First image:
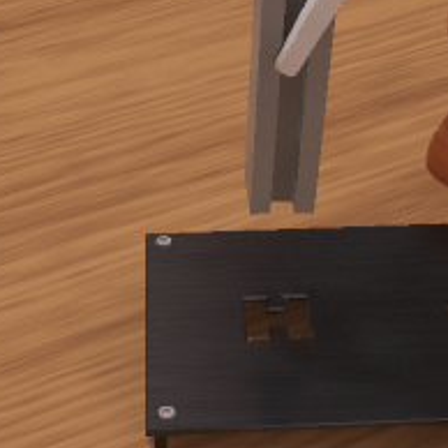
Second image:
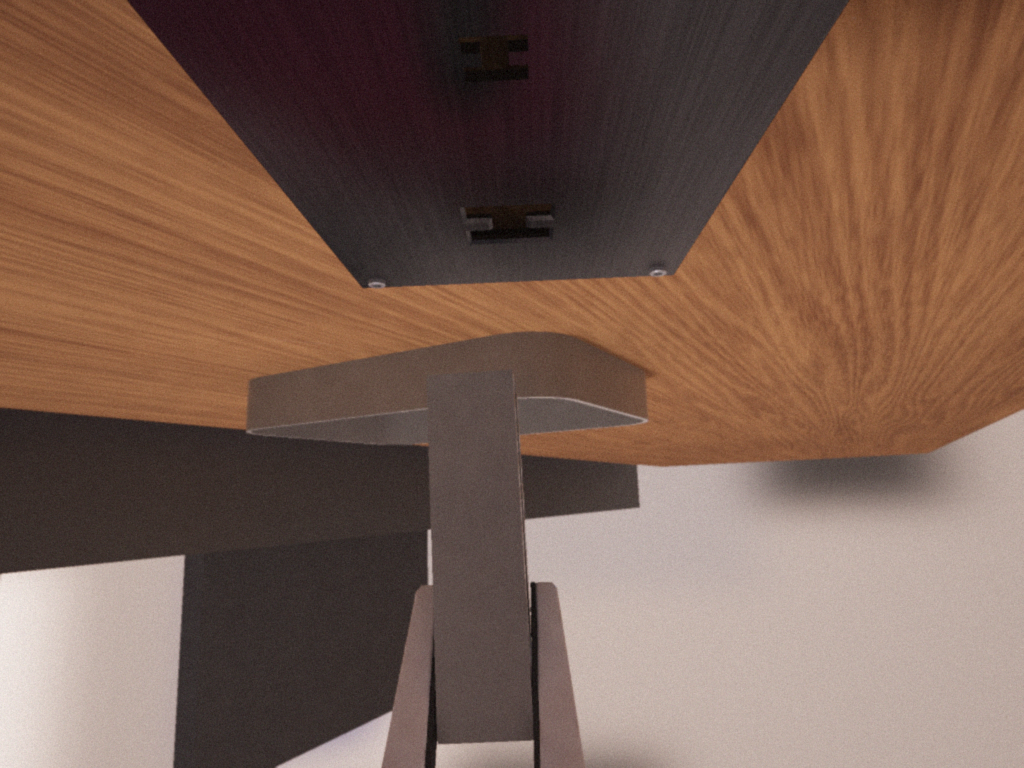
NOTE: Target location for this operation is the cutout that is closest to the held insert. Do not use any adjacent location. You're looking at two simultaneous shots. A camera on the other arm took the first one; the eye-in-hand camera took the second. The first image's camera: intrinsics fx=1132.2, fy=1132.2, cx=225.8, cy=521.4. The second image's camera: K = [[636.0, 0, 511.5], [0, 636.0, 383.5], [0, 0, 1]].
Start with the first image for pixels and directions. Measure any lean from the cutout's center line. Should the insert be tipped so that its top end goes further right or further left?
left

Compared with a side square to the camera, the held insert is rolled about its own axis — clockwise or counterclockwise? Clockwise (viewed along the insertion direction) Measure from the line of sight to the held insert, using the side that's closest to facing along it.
Counterclockwise

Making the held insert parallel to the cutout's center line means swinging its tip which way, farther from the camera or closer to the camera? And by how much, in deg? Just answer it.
1.3° closer

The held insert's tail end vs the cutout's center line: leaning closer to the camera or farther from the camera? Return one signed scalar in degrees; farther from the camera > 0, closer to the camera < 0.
-1.3

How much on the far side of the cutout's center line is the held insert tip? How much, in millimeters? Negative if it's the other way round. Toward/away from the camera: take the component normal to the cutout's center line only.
8.1

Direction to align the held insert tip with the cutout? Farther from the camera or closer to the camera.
Closer

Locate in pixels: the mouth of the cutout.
(277, 316)

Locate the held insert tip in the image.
(278, 194)

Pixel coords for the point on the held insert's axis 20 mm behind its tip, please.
(284, 124)

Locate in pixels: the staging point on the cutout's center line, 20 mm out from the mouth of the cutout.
(278, 256)

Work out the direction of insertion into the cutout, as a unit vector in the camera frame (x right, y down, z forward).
[0.01, 0.65, 0.76]

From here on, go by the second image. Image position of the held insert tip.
(474, 381)

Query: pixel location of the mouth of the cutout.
(509, 225)

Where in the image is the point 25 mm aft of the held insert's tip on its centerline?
(480, 508)

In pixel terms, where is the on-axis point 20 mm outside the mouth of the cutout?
(512, 317)

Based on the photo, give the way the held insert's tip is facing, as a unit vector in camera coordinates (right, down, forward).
[-0.06, -0.98, 0.21]

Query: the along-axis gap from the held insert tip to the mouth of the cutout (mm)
33.1

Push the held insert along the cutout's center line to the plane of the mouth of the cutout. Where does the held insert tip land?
(470, 226)

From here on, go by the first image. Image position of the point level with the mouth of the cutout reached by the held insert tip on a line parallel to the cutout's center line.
(275, 297)
